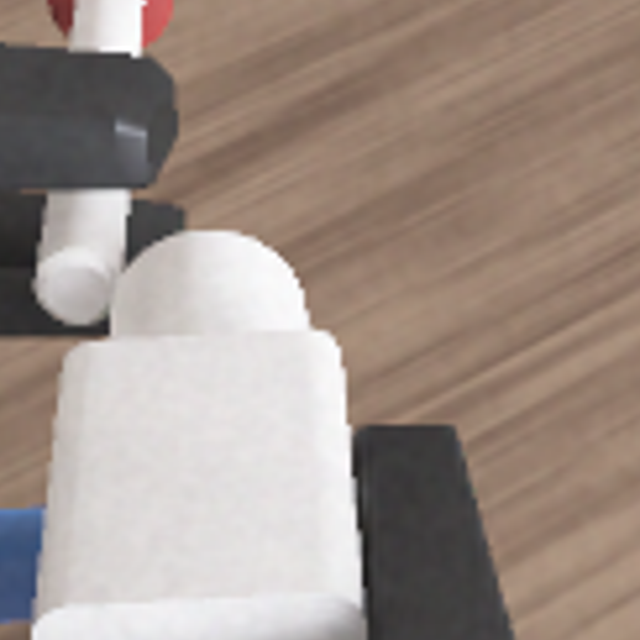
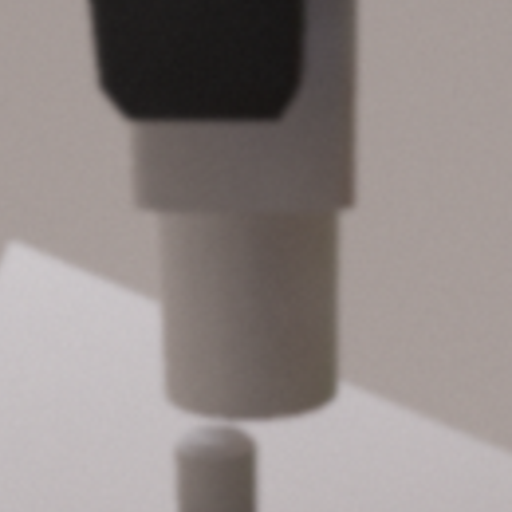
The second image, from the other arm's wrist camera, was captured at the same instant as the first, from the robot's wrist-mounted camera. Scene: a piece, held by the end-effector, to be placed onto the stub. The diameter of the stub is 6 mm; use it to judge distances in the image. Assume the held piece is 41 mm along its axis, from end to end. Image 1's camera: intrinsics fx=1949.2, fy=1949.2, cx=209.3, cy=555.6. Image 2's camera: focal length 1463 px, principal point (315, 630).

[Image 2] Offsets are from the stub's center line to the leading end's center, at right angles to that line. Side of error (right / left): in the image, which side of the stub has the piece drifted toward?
Right

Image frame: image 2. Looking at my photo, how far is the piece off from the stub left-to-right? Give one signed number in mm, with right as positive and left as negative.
+2.8 mm

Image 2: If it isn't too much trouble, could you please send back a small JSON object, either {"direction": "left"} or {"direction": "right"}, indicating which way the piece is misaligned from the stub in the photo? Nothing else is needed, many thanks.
{"direction": "right"}

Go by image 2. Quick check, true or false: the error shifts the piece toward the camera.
False

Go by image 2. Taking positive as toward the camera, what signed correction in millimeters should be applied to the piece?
+8.7 mm
